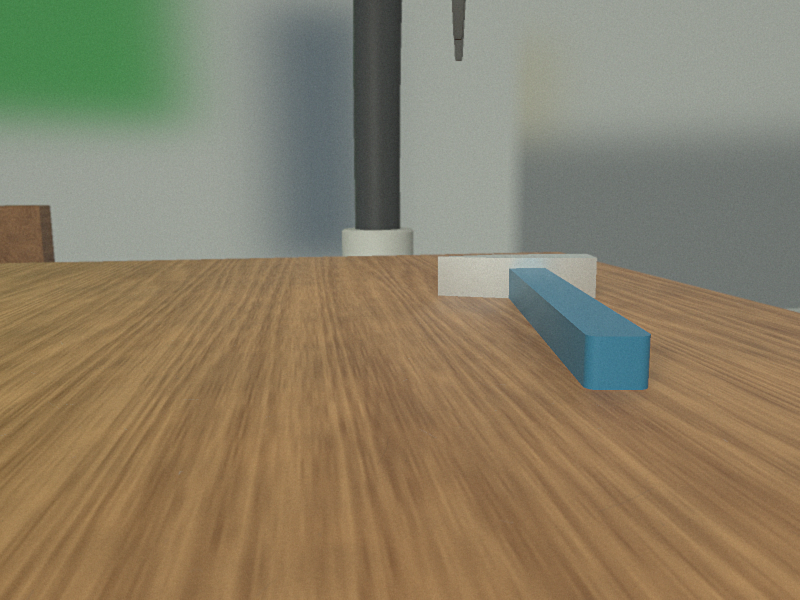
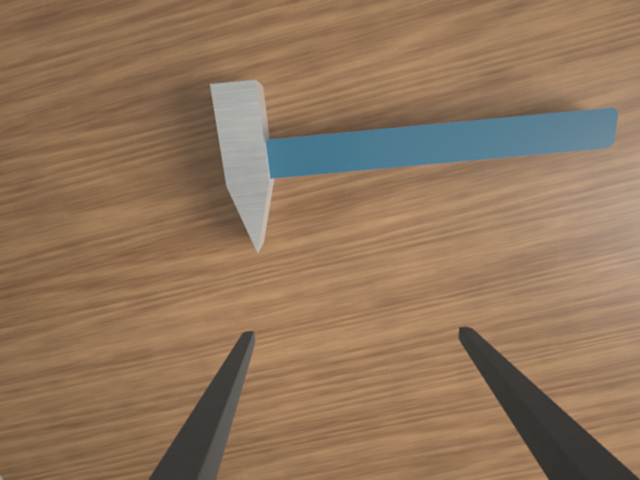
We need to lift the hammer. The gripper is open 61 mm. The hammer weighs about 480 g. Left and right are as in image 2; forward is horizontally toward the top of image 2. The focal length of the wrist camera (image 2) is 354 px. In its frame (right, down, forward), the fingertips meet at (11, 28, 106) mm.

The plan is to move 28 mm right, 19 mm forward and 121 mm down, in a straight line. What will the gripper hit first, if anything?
Nothing

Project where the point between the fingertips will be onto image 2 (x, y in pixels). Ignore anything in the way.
(383, 202)

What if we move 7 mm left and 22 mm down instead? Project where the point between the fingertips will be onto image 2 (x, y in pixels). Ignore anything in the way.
(331, 302)

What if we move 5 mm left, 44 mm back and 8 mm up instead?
(338, 474)

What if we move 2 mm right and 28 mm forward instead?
(365, 245)

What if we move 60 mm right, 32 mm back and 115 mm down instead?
(431, 282)
